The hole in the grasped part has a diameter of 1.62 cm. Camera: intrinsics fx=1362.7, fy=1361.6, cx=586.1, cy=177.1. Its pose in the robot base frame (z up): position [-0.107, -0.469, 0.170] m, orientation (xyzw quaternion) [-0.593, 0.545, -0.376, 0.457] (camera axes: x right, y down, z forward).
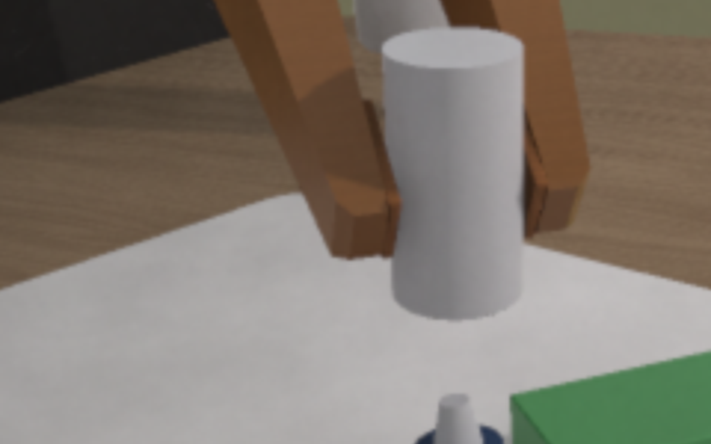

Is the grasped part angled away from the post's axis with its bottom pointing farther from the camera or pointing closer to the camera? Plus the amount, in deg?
Farther, 5°
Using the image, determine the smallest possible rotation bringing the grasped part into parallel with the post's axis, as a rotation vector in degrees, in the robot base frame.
[-5, 4, 0]
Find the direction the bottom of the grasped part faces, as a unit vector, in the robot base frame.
[0.08, 0.08, -0.99]
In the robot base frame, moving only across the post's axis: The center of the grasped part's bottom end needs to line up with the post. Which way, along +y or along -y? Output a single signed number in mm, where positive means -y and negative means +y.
-1.0
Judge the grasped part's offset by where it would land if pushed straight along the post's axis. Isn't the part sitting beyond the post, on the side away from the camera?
Yes
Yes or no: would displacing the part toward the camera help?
Yes
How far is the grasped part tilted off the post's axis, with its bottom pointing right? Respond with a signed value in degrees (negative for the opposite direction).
-3
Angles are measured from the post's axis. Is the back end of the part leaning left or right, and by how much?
Right, 3°
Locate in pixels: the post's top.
[454, 400]
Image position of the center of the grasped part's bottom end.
[457, 290]
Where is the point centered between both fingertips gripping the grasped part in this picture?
[465, 223]
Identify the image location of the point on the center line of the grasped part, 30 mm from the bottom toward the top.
[453, 91]
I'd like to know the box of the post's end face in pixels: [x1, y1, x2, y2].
[439, 393, 469, 407]
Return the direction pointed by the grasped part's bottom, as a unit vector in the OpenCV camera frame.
[-0.02, 0.93, 0.38]
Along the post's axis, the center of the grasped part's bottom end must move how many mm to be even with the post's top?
15.5 mm
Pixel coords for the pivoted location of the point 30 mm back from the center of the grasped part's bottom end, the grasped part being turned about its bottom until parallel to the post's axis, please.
[440, 86]
